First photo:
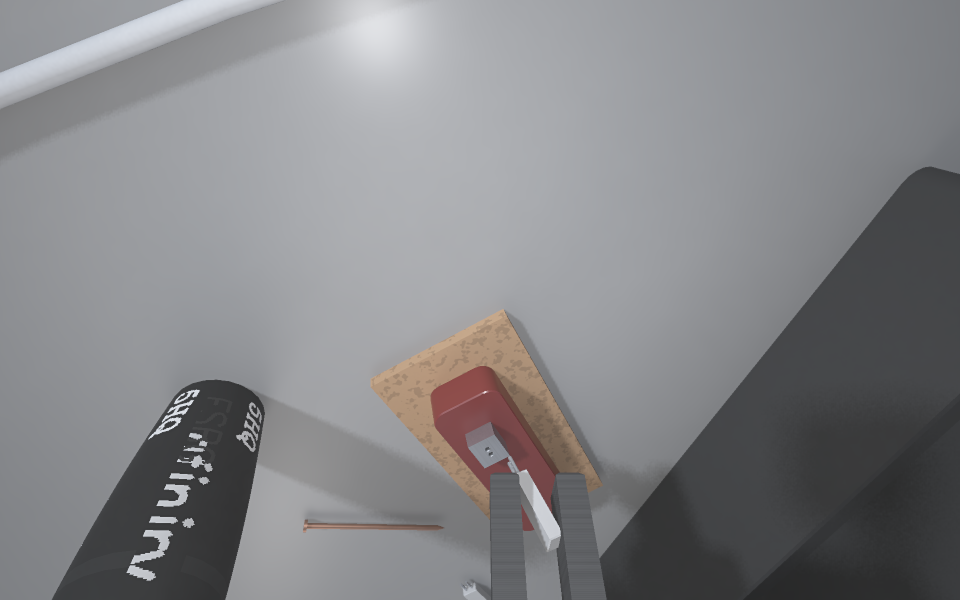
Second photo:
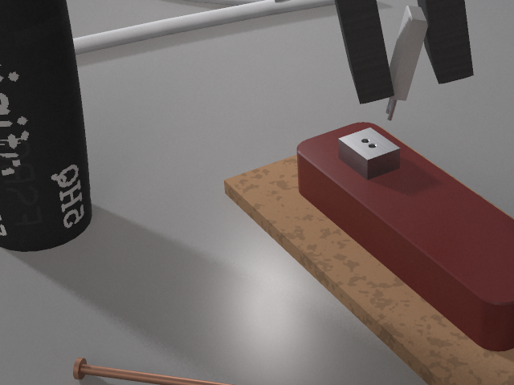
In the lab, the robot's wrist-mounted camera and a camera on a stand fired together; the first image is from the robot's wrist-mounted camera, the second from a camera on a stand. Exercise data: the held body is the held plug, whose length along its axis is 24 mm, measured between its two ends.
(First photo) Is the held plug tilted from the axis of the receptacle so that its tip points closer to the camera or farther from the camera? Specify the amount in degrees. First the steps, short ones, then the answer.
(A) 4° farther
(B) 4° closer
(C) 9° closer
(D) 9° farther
If it were straight, the held plug would be seen about 52° from end-on
It's seen about 61° from end-on
Its rear end leans 61 - 52 = 9° farther from the camera, so its tip points closer to the camera
So: C
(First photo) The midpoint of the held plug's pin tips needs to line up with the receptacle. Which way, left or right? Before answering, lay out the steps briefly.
Tip at (509, 460), receptacle at (489, 451)
Gap along the axis ≈ 5.2 mm
Pushed straight in, it lands at (504, 445)
Its miss has a component of 16.5 px right
Scale that way ≈ 3.56 px/mm
Offset = 16.5 / 3.56 = 4.6 mm
So: left
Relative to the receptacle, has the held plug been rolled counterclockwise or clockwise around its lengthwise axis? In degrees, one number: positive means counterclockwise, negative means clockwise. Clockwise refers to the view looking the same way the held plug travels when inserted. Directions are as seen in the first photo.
-27
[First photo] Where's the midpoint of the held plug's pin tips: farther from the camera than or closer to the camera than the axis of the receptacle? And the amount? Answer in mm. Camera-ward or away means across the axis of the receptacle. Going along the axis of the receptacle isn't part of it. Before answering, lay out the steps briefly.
The first photo: tip at (509, 460), receptacle at (489, 451)
The second photo: tip at (388, 115), receptacle at (368, 143)
Let g be the gap along the axis, d the offset away from the first photo's camera, and s the offset to the right in the first photo
s ≈ 4.6 mm
In the first photo it looks 3.5 mm out along the axis: 0.77 g + 0.64 d - 0.01 s = 3.5
In the second photo it looks 5.7 mm out along the axis: 0.86 g - 0.47 d + 0.18 s = 5.7
Solving: g = 5.2 mm, d = -0.8 mm
So: closer, 0.8 mm
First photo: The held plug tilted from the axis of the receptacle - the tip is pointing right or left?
left
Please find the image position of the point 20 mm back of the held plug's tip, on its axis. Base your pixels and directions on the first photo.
(546, 527)
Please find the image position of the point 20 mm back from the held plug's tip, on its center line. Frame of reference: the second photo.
(412, 32)
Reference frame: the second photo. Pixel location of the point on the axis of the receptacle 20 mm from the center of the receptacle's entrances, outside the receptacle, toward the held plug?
(368, 56)
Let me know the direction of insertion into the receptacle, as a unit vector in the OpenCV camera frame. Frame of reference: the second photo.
[0.06, 0.84, 0.54]
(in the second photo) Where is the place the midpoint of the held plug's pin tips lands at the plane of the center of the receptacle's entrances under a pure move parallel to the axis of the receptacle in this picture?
(388, 137)
